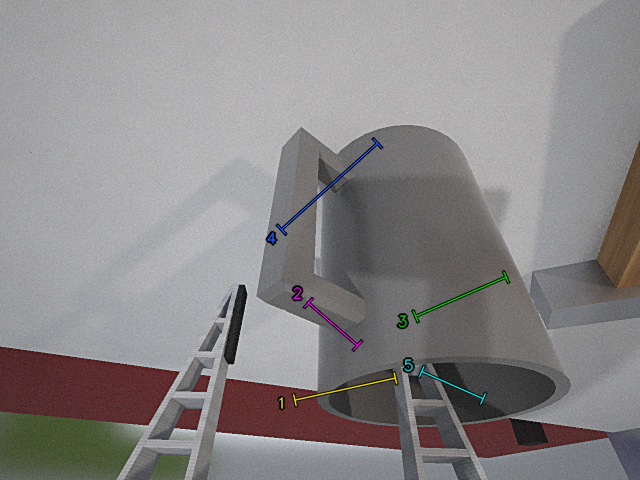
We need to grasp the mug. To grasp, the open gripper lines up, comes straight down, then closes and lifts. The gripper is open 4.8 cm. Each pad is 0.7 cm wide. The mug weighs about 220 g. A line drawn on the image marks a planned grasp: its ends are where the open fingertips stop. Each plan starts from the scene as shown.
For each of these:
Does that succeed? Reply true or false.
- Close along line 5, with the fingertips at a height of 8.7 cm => true
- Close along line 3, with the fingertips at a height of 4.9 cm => false
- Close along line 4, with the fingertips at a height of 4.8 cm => true
